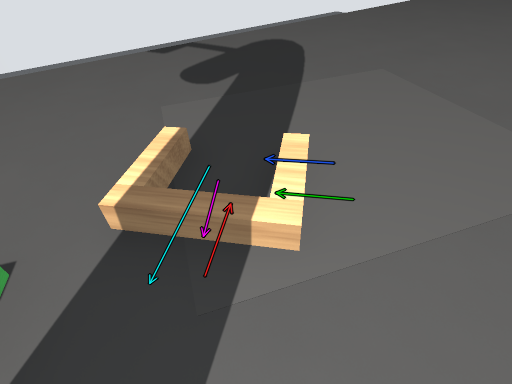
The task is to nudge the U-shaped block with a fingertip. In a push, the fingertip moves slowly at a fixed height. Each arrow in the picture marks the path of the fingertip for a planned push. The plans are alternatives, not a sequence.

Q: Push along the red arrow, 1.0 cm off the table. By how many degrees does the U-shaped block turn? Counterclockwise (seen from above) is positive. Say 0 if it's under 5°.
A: 9

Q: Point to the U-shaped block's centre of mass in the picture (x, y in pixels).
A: [214, 187]

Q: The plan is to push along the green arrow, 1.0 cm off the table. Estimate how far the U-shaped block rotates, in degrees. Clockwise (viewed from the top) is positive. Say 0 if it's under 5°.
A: 0
